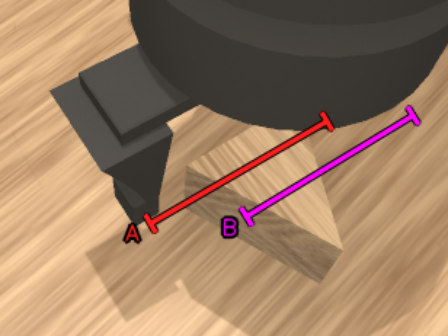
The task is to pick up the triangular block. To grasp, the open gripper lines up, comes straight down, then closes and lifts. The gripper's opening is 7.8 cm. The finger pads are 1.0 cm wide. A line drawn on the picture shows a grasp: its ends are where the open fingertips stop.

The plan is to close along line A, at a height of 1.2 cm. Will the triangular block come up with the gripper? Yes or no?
Yes
